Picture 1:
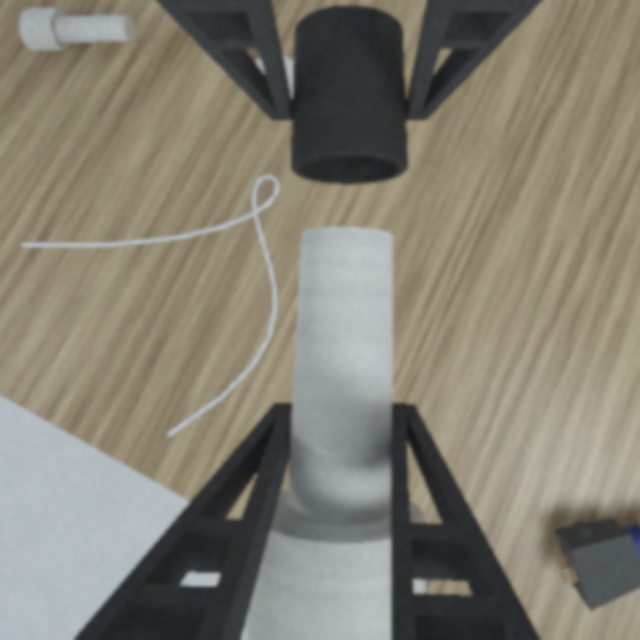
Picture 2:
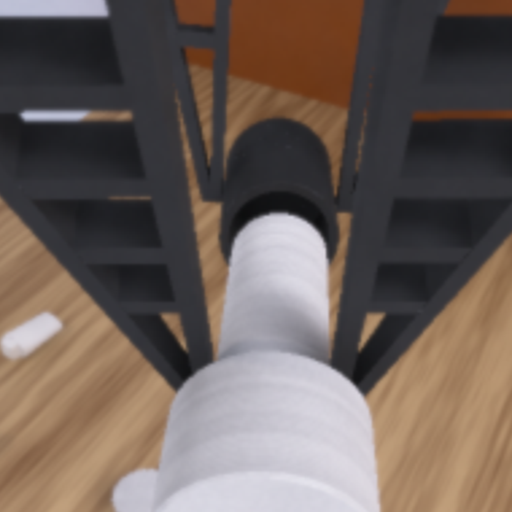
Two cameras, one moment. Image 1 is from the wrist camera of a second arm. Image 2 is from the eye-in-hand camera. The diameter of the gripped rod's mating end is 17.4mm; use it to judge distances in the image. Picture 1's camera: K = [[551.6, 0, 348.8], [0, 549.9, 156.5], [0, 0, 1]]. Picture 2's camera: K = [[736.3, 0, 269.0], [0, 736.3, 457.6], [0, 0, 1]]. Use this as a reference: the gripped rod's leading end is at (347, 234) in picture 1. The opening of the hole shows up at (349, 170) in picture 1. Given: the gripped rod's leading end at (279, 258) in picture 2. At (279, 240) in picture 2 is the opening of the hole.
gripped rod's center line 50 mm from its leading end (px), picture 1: (338, 536)
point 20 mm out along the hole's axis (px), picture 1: (350, 269)
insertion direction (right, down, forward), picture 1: [-0.01, -0.96, 0.30]
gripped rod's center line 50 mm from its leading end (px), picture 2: (268, 451)
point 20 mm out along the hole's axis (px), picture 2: (279, 295)
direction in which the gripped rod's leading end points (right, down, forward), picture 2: [0.04, -0.71, 0.70]
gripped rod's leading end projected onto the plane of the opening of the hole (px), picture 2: (278, 221)
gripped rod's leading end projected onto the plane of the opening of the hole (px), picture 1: (347, 165)

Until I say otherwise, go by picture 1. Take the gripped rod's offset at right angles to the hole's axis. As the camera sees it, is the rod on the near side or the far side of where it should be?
the near side

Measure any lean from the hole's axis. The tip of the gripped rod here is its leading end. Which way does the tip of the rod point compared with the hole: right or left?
Right

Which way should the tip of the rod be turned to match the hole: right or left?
Left

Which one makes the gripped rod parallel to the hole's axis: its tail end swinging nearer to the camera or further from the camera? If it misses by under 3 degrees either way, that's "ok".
ok

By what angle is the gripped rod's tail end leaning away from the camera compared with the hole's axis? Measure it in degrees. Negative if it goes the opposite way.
0
